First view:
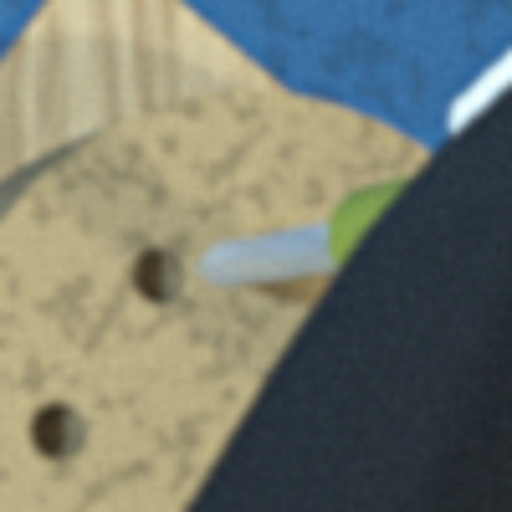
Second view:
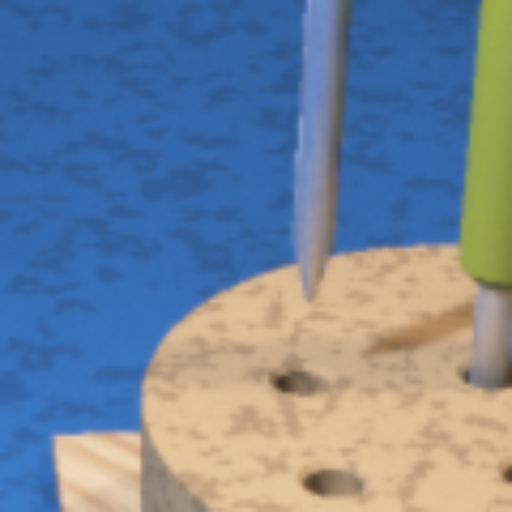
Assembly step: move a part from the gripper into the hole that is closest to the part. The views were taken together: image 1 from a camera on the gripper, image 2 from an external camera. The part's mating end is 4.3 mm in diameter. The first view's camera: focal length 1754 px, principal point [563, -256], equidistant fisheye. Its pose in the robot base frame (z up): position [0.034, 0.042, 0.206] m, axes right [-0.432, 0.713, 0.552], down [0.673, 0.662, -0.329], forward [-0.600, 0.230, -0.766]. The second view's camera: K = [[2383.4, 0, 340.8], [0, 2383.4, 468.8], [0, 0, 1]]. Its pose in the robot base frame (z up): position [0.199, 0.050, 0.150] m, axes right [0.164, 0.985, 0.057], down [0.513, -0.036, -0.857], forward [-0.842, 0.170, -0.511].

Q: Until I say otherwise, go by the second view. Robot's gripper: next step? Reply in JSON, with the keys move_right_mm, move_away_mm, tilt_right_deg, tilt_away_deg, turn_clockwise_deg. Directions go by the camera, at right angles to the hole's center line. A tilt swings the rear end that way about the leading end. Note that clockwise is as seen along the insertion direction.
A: {"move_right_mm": -0.3, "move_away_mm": -0.4, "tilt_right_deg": -1, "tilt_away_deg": 0, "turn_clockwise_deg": 0}
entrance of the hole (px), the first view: [162, 275]
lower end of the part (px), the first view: [198, 269]
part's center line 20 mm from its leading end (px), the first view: [282, 255]
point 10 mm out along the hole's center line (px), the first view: [198, 269]
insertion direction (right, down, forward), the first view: [-0.55, 0.33, 0.77]
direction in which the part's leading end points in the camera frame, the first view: [-0.56, 0.32, 0.77]
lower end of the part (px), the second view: [309, 301]
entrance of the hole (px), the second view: [302, 379]
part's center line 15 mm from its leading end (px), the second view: [318, 166]
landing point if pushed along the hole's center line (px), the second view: [305, 377]
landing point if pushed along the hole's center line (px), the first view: [167, 275]
